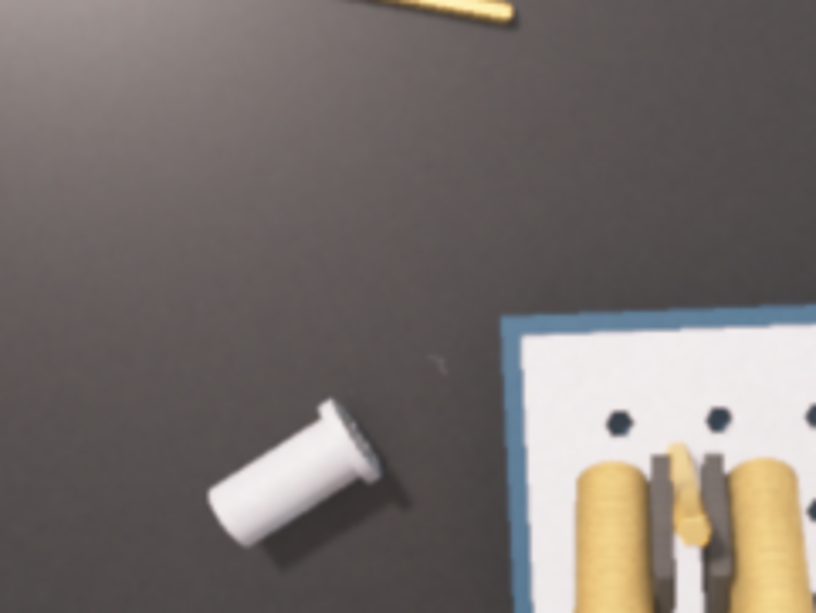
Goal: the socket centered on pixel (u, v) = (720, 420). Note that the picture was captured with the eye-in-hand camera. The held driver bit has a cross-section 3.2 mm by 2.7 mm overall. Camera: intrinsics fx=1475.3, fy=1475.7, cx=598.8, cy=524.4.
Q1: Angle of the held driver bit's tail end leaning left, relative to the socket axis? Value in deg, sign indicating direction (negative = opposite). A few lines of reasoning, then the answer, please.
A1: Leading end at (676, 452)
30 mm back along its center line: (686, 498)
If it were straight, that would be at (707, 478)
The difference has a component of 20.9 px left
At about 9.86 px/mm, that's 20.9 / 9.86 = 2.1 mm
Its tail end leans asin(2.1 / 30) = 4° that way, so its leading end points right
=> 4

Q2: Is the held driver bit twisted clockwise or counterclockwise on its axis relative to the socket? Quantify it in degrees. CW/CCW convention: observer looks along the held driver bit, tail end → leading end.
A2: Can't tell exactly from this view: probably between 22° clockwise and 9° counterclockwise. A closer look or another angle would help.

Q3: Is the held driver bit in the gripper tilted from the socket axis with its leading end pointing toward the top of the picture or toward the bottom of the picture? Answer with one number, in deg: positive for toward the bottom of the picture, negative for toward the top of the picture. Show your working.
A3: Leading end at (676, 452)
30 mm back along its center line: (686, 498)
If it were straight, that would be at (707, 478)
The difference has a component of 19.9 px toward the bottom of the picture
At about 9.85 px/mm, that's 19.9 / 9.85 = 2.0 mm
Its tail end leans asin(2.0 / 30) = 4° that way, so its leading end points toward the top of the picture
=> -4

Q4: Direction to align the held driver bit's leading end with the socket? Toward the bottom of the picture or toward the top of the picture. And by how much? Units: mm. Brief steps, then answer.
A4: Leading end at (676, 452), socket at (720, 420)
Gap along the axis ≈ 0.3 mm
Pushed straight in, it lands at (676, 451)
Its miss has a component of 31.1 px toward the bottom of the picture
Scale that way ≈ 8.25 px/mm
Offset = 31.1 / 8.25 = 3.8 mm
=> up, 3.8 mm
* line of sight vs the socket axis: 9°
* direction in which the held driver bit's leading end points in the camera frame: [0.02, -0.20, 0.98]
